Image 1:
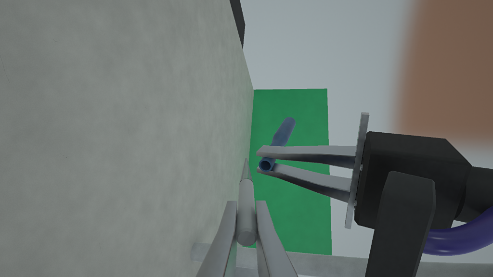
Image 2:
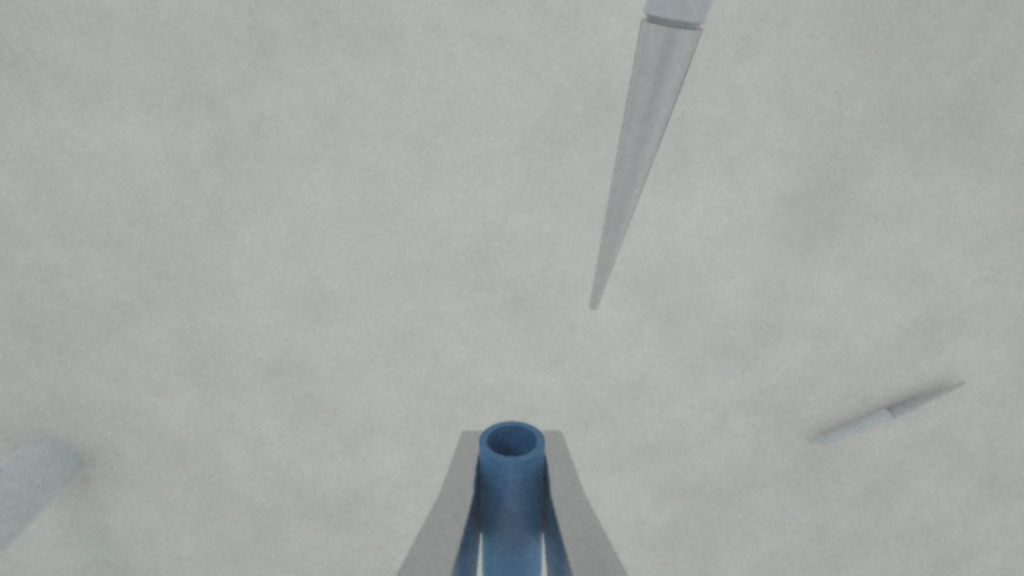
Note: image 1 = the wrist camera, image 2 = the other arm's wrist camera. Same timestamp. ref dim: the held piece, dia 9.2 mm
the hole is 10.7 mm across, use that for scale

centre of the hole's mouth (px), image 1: (265,165)
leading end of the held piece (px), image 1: (246,158)
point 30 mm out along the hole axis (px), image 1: (257,180)
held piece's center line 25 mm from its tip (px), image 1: (246,168)
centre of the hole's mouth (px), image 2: (511,440)
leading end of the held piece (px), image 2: (593,307)
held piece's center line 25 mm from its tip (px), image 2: (621,204)
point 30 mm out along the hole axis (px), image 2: (511,307)
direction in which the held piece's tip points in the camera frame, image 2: [-0.11, 0.79, 0.60]
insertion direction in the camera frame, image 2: [0.00, 0.95, 0.31]
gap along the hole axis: 25.7 mm
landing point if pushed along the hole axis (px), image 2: (587,410)
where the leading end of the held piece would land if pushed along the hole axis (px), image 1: (254,148)
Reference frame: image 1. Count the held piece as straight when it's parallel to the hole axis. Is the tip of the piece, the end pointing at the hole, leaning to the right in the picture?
No
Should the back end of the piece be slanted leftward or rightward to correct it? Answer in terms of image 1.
It should be slanted leftward.
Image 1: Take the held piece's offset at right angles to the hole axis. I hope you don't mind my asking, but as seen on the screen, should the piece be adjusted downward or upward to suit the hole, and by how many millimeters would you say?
Downward, 17.3 mm
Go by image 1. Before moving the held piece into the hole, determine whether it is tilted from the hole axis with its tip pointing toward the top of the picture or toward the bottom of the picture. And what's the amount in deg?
down, 7°
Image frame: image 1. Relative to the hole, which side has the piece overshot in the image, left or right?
Left
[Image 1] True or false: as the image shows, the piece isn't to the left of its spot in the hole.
False
